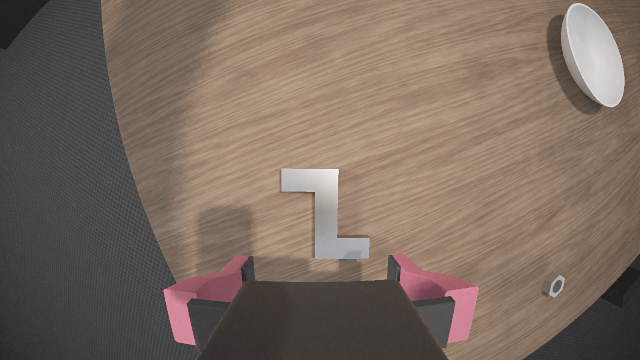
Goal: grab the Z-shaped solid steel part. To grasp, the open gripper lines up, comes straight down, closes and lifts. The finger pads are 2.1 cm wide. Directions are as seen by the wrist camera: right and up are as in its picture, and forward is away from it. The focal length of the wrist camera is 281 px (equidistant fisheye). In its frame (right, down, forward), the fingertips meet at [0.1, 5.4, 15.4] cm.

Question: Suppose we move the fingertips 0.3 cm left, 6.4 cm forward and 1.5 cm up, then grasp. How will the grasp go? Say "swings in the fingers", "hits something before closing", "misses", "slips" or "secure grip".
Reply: misses

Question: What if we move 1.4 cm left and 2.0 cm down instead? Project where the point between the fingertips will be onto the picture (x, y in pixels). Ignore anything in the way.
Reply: [296, 303]

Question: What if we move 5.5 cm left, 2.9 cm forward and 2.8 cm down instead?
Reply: [243, 294]

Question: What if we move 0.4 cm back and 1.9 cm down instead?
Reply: [321, 305]

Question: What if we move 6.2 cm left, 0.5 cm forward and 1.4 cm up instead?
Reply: [218, 245]
